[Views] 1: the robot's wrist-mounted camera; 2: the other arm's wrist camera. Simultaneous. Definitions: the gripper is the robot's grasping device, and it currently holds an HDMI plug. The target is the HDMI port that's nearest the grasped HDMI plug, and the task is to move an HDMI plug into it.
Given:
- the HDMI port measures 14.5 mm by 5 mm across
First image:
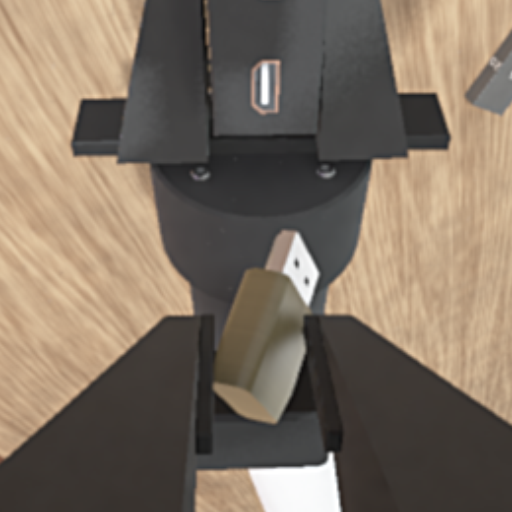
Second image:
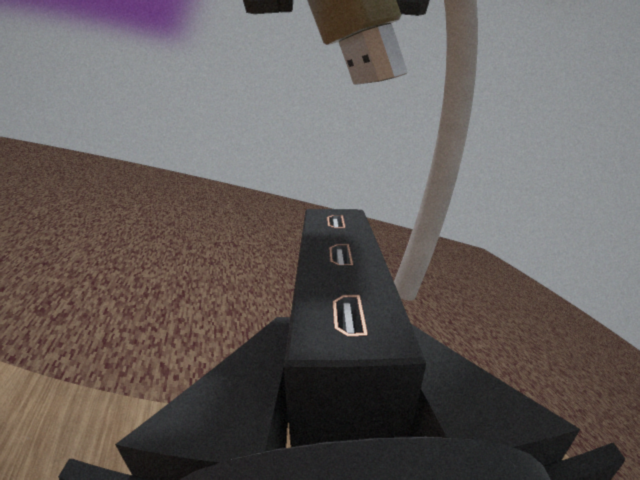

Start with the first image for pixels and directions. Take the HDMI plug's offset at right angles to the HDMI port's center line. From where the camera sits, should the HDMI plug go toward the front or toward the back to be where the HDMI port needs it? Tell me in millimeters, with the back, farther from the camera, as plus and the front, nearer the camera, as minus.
+1.2 mm

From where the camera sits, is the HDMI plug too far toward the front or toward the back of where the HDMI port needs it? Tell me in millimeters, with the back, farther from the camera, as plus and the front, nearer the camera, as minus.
-1.2 mm

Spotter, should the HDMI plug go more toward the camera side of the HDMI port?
No

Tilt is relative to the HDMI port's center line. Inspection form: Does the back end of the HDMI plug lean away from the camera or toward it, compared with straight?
The back end leans 6° away from the camera.

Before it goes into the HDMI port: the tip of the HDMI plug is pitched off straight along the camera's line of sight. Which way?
Toward the lens

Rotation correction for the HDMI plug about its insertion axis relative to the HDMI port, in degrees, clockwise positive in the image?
+20

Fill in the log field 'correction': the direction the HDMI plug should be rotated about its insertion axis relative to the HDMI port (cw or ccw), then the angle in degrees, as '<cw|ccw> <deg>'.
cw 20

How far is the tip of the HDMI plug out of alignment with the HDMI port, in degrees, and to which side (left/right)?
20 degrees, right

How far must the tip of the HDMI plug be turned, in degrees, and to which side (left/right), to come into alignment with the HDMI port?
20 degrees, left

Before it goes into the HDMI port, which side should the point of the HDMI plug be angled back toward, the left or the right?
It should be angled back toward the left.

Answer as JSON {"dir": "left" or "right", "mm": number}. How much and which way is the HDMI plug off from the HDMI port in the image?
{"dir": "right", "mm": 4.1}

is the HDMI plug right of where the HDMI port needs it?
yes
